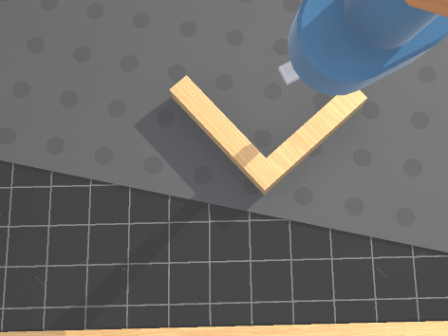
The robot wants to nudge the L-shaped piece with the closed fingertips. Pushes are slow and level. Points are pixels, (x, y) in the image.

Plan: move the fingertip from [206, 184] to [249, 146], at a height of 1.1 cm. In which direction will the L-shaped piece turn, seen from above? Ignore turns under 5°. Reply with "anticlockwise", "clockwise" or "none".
none
